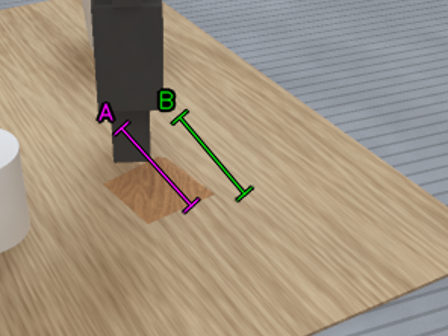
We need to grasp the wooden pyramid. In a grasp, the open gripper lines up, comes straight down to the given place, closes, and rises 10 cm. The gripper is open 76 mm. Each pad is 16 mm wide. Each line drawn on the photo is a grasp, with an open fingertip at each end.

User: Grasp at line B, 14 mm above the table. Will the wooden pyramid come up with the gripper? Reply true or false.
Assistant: false
